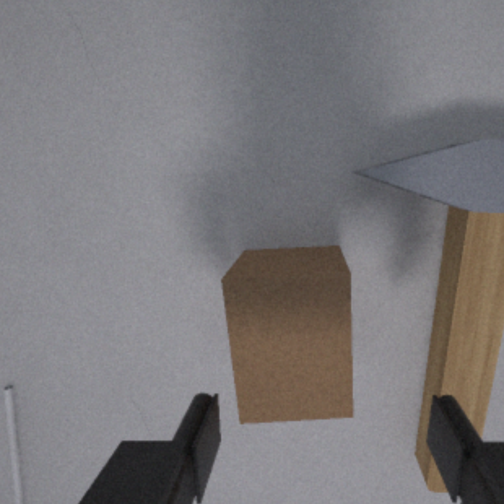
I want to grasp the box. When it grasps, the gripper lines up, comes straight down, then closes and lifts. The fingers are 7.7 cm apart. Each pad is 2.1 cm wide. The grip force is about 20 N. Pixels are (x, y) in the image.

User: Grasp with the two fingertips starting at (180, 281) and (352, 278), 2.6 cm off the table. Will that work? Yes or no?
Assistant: Yes
